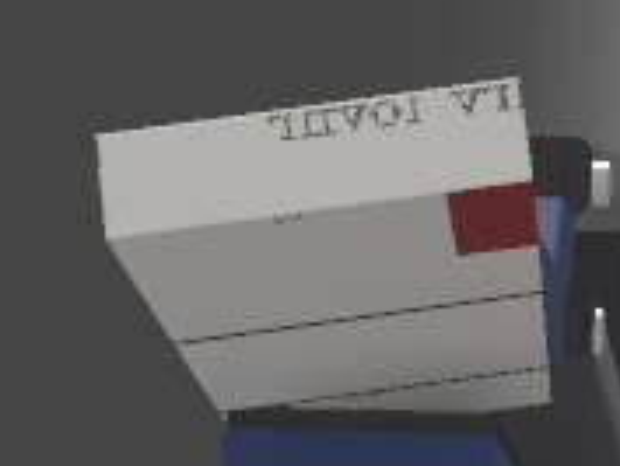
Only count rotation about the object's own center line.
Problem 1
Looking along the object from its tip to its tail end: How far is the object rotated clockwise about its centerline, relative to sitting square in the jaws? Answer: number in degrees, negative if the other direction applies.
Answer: -11

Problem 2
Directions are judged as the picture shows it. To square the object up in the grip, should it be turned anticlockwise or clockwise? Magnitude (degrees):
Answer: 11° clockwise
